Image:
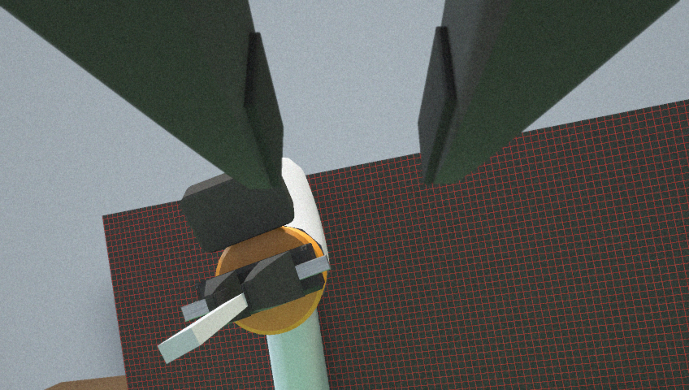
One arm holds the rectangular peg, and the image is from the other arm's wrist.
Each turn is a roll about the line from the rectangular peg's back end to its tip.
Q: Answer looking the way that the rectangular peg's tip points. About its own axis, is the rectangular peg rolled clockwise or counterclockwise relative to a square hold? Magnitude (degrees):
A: 9 deg clockwise
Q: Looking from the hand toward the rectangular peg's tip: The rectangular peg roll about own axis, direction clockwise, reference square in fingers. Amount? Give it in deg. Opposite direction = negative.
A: 9
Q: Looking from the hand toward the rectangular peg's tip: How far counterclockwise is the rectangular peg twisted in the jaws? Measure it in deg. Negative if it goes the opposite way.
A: -9
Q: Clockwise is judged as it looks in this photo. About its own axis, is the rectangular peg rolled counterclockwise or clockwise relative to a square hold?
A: Counterclockwise
